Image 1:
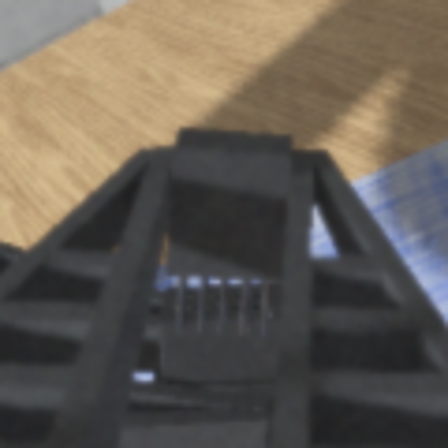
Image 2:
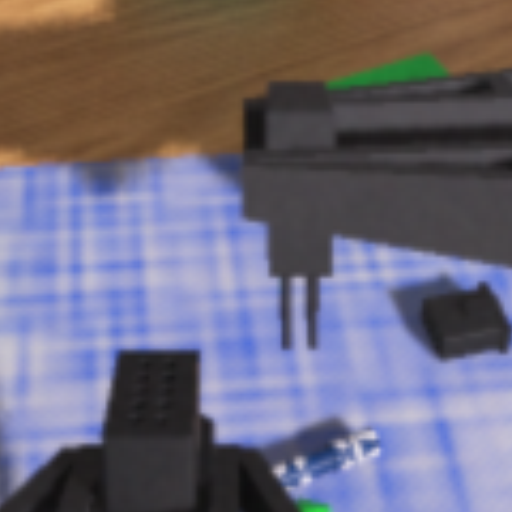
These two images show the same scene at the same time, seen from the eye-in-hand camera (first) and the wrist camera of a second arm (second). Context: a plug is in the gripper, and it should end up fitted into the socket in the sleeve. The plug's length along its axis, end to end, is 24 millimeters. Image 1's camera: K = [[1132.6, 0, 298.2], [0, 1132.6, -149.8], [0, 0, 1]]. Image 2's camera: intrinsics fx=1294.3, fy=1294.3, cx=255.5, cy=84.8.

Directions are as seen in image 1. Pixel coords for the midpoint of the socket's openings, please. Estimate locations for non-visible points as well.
(222, 302)
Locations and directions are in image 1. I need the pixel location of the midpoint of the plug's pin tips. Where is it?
(222, 325)
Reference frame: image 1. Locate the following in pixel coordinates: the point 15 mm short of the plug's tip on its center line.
(229, 210)
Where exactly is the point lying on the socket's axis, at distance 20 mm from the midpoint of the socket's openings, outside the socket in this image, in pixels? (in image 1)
(212, 163)
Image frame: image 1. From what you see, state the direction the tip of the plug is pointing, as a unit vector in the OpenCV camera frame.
[-0.07, 0.98, 0.18]
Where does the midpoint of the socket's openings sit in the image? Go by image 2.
(153, 390)
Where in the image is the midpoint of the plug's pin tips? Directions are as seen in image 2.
(298, 328)
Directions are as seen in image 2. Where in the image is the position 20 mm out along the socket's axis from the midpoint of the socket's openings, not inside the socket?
(148, 205)
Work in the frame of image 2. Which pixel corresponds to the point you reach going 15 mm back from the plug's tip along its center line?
(298, 182)
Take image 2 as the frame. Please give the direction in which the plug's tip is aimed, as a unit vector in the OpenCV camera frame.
[0.01, 0.98, 0.19]
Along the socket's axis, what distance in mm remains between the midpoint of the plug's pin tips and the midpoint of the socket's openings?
6.0 mm
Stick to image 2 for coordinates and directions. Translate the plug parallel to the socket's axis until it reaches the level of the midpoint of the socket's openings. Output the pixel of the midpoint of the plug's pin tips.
(297, 381)
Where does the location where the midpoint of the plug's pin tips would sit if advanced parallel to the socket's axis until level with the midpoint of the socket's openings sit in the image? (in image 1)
(225, 369)
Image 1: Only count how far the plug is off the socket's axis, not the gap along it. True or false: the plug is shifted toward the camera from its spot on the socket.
True
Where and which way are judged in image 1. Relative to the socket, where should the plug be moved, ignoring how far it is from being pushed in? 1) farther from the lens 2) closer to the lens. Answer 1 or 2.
1
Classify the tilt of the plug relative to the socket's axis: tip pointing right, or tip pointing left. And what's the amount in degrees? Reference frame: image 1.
7° left
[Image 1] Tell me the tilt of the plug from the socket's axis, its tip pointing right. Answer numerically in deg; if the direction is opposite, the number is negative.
-7
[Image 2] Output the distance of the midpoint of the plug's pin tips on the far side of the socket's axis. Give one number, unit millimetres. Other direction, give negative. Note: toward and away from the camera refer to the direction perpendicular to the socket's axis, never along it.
+1.4
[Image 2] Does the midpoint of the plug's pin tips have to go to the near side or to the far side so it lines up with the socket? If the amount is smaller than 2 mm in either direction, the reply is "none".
none
